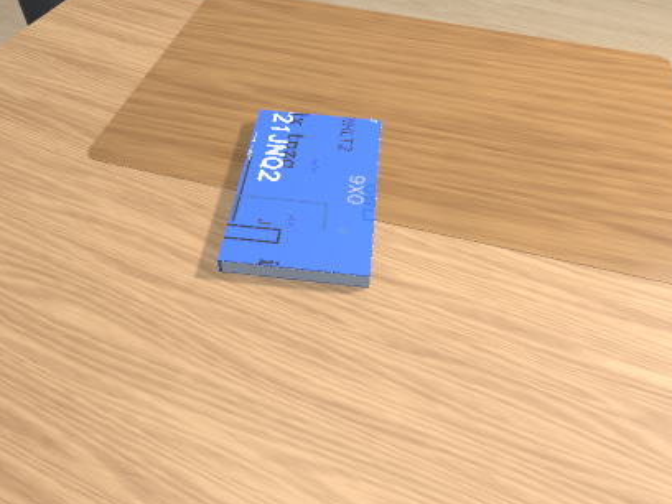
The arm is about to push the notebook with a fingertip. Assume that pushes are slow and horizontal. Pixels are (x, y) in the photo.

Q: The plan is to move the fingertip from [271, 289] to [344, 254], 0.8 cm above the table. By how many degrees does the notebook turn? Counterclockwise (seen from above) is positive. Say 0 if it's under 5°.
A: 17
